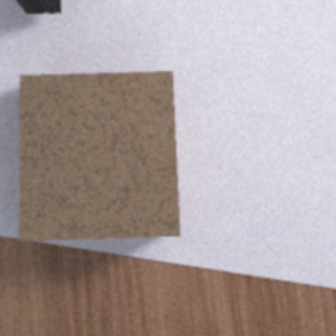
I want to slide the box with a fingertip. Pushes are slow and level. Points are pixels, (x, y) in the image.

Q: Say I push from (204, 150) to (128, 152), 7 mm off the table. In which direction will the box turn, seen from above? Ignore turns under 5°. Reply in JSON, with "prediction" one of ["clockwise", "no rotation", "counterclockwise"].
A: {"prediction": "no rotation"}
